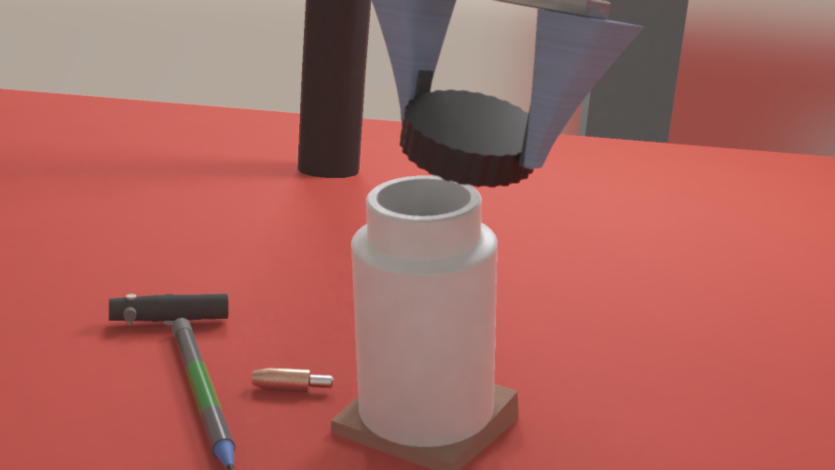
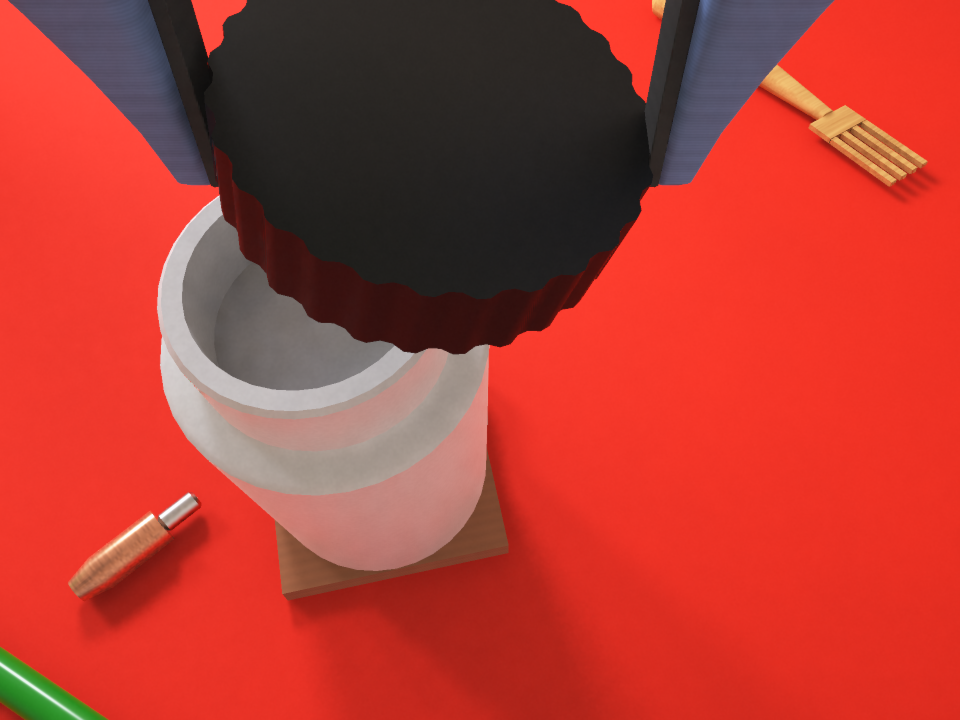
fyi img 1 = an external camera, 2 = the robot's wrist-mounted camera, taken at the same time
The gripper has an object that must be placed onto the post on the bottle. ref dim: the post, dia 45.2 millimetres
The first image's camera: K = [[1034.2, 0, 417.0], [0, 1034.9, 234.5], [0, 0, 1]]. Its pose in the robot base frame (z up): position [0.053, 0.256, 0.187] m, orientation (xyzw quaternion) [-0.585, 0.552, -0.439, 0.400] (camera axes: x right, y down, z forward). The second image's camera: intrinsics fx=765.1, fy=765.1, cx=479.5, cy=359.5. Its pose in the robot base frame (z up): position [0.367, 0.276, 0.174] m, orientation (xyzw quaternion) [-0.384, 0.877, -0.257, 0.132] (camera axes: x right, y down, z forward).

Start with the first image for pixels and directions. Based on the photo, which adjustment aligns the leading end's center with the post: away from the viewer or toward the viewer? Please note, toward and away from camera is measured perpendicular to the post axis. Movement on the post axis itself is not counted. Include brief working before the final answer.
The first image: leading end at (467, 151), post at (423, 196)
The second image: leading end at (425, 174), post at (303, 279)
Let g be the gap along the axis, d the offset away from the first image's camera, and s the offset to the right in the first image
s ≈ 16.6 mm
In the first image it looks 16.4 mm out along the axis: 0.92 g + 0.39 d - 0.01 s = 16.4
In the second image it looks 6.8 mm out along the axis: 0.54 g + 0.81 d + 0.25 s = 6.8
Solving: g = 23.2 mm, d = -12.2 mm
Final answer: Away
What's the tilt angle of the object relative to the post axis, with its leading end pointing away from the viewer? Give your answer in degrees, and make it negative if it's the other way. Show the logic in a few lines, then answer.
Leading end at (467, 151)
10 mm back along its center line: (472, 127)
If it were straight, that would be at (467, 126)
The difference has a component of 1.1 px toward the viewer
At about 0.92 px/mm, that's 1.1 / 0.92 = 1.2 mm
Its tail end leans asin(1.2 / 10) = 7° that way, so its leading end points away from the viewer
Final answer: 7
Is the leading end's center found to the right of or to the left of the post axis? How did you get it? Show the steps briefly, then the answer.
Leading end at (467, 151), post at (423, 196)
Gap along the axis ≈ 23.2 mm
Pushed straight on, it lands at (466, 209)
Its miss has a component of 43.2 px to the right
Scale that way ≈ 2.6 px/mm
Offset = 43.2 / 2.6 = 16.6 mm
Final answer: Right
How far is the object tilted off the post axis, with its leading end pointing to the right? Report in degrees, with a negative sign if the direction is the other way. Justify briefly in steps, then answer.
Leading end at (467, 151)
10 mm back along its center line: (472, 127)
If it were straight, that would be at (467, 126)
The difference has a component of 4.9 px to the right
At about 2.74 px/mm, that's 4.9 / 2.74 = 1.8 mm
Its tail end leans asin(1.8 / 10) = 10° that way, so its leading end points to the left
Final answer: -10
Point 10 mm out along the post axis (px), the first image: (423, 172)
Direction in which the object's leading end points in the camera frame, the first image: [-0.16, 0.83, 0.53]
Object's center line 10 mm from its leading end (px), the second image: (438, 119)
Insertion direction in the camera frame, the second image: [0.00, 0.41, 0.91]
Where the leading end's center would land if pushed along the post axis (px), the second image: (435, 268)
